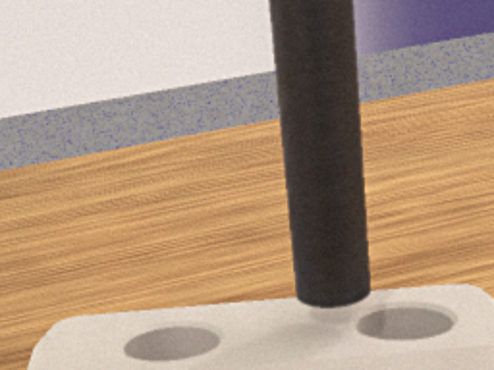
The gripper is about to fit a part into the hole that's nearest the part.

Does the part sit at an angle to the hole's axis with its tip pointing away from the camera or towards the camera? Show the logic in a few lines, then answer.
If it were straight, the part would be seen about 70° from end-on
It's seen about 65° from end-on
Its rear end leans 70 - 65 = 5° towards the camera, so its tip points away from the camera
Answer: away
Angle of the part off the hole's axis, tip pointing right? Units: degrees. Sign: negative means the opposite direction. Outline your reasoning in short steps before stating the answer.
Tip at (333, 291)
20 mm back along its center line: (316, 73)
If it were straight, that would be at (322, 68)
The difference has a component of 5.4 px left
At about 11.99 px/mm, that's 5.4 / 11.99 = 0.5 mm
Its rear end leans asin(0.5 / 20) = 1° that way, so its tip points right
Answer: 1
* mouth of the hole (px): (404, 320)
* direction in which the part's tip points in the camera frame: [0.11, 0.88, 0.47]
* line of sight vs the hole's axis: 69°
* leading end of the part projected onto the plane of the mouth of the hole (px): (334, 322)
